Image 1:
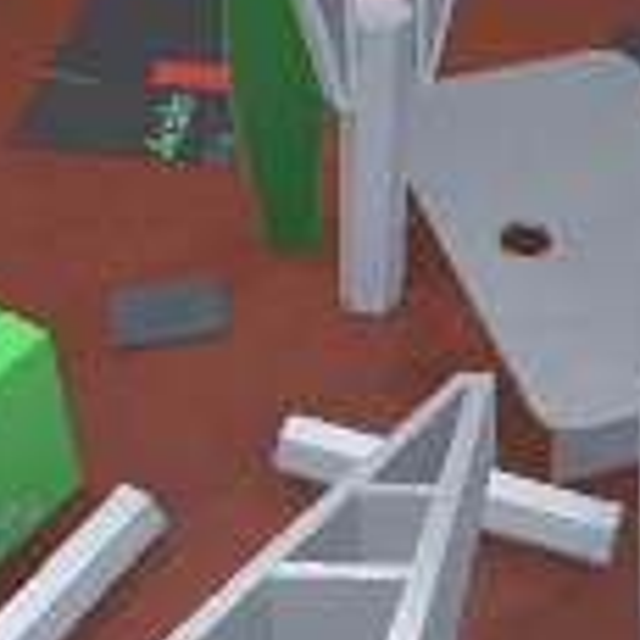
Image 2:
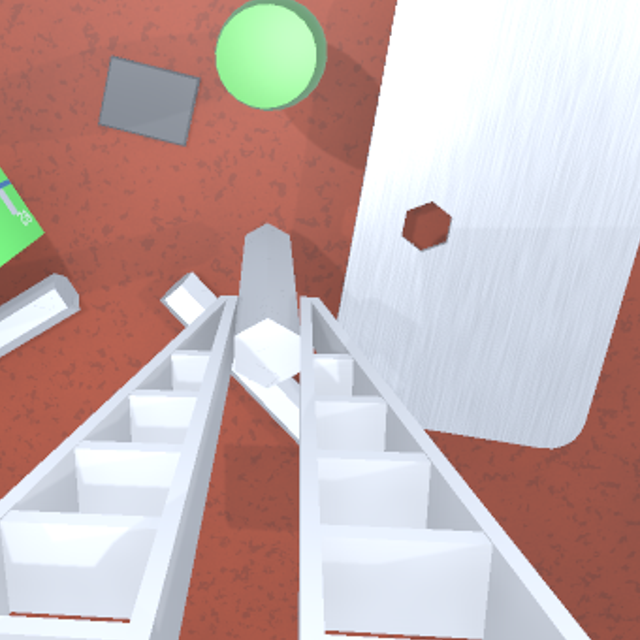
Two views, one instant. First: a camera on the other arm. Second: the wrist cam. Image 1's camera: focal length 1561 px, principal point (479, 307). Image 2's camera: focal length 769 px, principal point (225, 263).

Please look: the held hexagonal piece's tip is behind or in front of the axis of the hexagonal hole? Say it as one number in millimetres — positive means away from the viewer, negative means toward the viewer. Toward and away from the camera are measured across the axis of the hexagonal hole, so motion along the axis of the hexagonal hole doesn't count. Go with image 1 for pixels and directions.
-23.2

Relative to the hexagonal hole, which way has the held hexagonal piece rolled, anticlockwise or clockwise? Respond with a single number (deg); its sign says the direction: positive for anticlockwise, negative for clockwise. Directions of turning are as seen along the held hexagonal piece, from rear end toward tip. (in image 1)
+8

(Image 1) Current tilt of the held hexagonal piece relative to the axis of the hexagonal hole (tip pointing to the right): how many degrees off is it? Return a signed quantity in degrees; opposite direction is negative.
-2

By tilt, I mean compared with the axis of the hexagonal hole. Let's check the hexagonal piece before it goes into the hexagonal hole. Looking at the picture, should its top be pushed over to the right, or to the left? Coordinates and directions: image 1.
Left
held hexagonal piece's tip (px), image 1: (369, 293)
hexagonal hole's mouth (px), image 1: (525, 238)
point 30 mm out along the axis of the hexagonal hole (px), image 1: (532, 125)
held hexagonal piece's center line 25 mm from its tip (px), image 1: (372, 196)
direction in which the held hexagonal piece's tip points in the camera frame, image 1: [-0.07, 0.73, 0.68]
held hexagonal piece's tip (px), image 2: (267, 247)
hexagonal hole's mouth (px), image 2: (427, 226)
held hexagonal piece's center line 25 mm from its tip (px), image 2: (267, 278)
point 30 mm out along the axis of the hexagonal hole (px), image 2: (449, 260)
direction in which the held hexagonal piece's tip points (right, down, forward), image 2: [0.05, -0.29, 0.96]
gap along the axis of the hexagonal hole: 4.3 mm
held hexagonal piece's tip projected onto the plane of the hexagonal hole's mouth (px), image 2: (268, 243)
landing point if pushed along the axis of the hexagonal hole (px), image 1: (370, 309)
